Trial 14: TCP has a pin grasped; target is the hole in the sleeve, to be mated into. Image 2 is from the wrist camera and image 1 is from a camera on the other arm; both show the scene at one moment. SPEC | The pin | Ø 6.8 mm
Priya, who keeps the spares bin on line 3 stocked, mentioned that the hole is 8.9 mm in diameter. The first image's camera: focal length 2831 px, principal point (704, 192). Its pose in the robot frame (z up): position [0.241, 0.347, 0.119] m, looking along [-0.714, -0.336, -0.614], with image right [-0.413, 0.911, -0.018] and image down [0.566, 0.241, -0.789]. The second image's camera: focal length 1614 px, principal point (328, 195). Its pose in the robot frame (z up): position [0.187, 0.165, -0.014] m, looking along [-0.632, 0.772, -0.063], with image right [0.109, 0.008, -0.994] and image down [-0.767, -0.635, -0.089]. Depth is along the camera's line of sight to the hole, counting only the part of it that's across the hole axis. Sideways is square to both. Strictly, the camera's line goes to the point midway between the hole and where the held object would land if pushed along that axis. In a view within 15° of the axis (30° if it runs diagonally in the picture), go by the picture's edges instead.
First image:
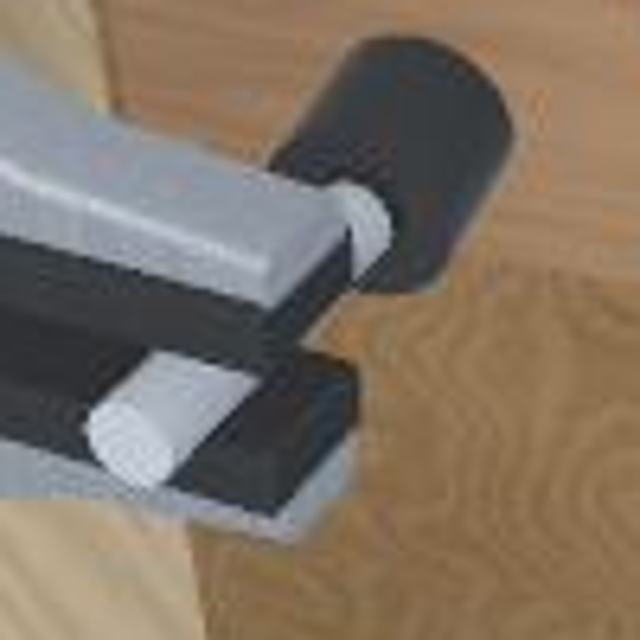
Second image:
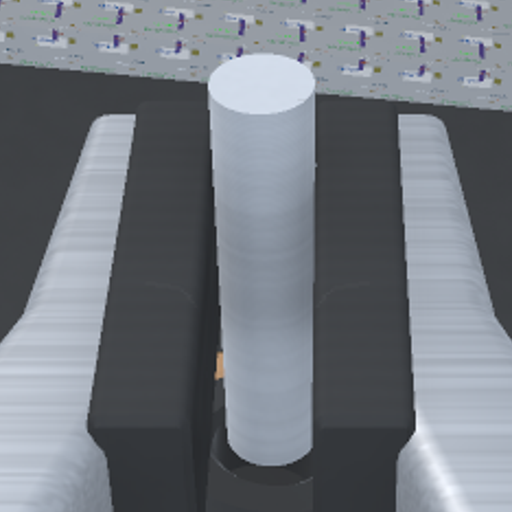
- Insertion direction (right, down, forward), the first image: [0.30, -0.59, 0.75]
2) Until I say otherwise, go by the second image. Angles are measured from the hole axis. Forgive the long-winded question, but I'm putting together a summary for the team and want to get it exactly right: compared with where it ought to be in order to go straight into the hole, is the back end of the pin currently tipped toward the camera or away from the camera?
Toward
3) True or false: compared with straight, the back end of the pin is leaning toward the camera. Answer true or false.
true
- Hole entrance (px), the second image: (271, 438)
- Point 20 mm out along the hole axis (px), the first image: (251, 378)
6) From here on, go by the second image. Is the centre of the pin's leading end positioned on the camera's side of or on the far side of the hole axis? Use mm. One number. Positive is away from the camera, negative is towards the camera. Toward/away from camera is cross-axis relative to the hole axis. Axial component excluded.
0
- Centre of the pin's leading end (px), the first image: (353, 220)
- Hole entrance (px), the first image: (357, 215)
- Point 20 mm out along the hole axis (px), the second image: (297, 219)
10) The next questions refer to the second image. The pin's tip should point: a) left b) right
a
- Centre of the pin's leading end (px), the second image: (272, 432)
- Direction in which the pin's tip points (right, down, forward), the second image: [0.00, 0.79, 0.62]
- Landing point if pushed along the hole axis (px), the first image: (356, 215)
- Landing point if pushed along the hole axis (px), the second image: (271, 438)
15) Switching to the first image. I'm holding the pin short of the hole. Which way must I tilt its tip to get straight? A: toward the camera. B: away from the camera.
A
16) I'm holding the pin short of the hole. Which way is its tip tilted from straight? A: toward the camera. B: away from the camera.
B
